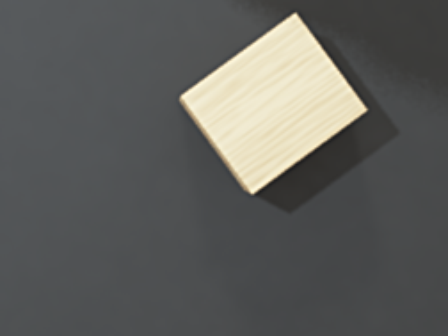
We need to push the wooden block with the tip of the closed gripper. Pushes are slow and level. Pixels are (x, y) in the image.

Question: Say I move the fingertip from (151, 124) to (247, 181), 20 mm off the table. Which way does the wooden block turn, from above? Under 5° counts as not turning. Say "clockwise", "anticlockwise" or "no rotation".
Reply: anticlockwise
